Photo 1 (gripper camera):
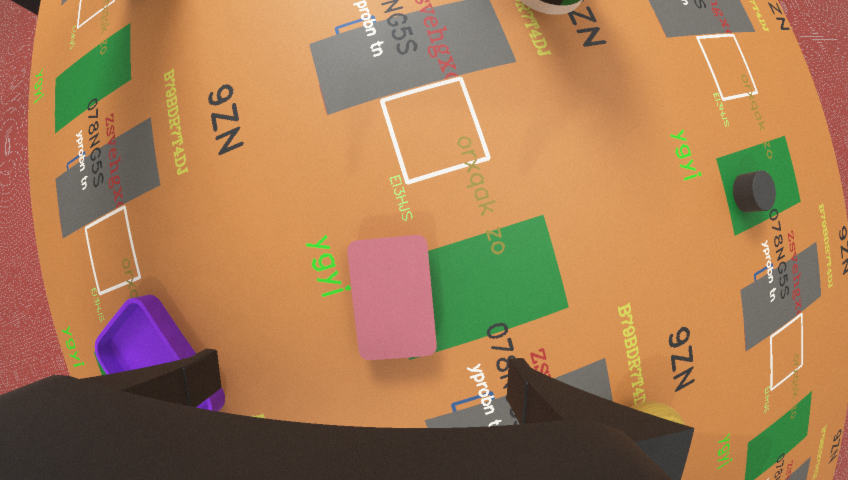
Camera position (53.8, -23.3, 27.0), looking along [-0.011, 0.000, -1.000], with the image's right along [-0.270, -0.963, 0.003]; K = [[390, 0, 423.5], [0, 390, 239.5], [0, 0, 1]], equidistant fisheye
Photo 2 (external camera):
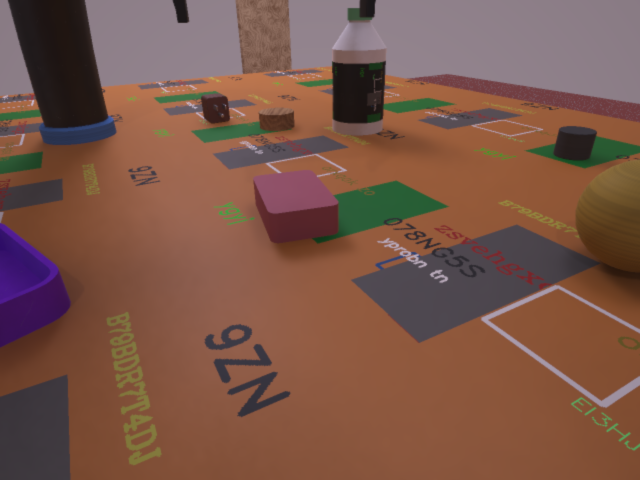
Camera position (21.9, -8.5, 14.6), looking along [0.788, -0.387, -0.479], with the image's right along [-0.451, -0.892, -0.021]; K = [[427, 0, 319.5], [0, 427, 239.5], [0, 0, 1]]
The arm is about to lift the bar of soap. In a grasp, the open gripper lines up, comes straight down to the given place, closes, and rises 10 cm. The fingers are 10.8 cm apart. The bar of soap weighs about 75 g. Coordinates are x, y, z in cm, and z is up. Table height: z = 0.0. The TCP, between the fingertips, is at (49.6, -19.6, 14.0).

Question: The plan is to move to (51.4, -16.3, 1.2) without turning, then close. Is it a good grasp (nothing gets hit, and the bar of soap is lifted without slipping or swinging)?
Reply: No.

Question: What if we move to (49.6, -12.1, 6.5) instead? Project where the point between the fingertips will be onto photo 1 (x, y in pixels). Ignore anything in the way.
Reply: (256, 359)

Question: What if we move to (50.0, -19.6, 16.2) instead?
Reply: (338, 393)
